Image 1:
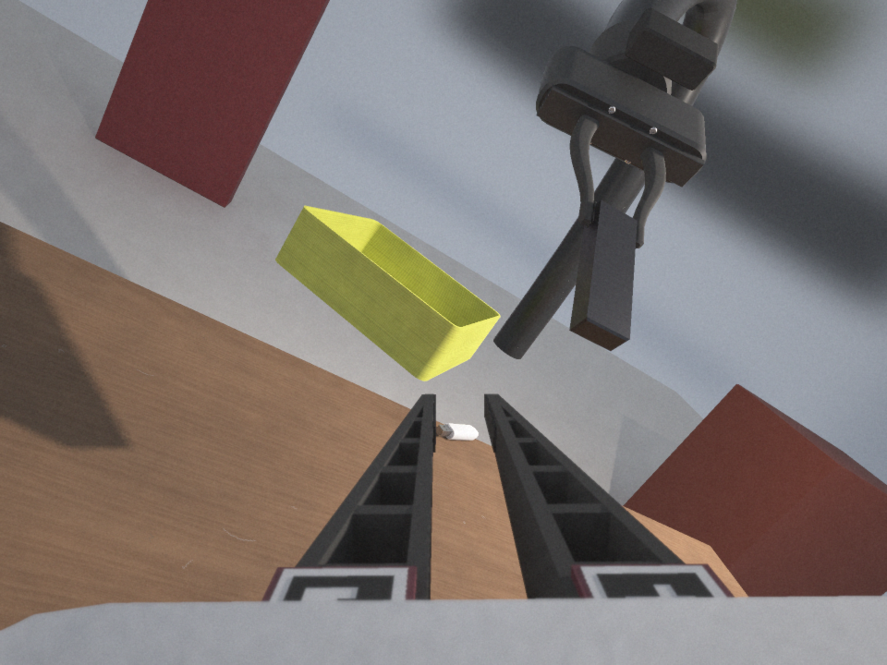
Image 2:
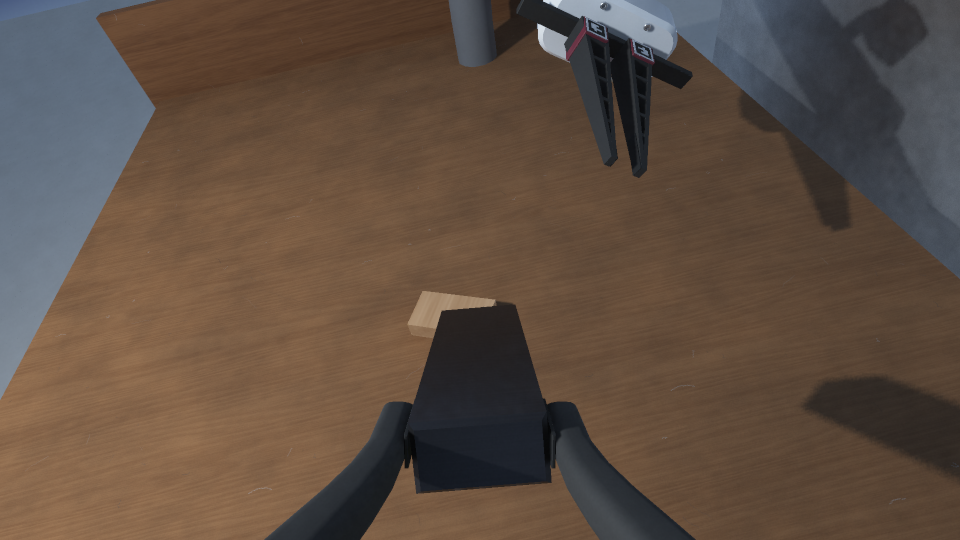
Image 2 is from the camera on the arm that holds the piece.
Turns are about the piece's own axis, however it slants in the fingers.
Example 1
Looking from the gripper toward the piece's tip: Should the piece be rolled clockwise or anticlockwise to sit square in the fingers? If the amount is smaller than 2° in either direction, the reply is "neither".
clockwise
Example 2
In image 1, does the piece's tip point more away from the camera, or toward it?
toward
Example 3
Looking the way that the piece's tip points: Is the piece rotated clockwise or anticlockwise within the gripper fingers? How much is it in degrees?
5° anticlockwise
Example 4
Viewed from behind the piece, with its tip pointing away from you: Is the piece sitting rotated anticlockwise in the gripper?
yes
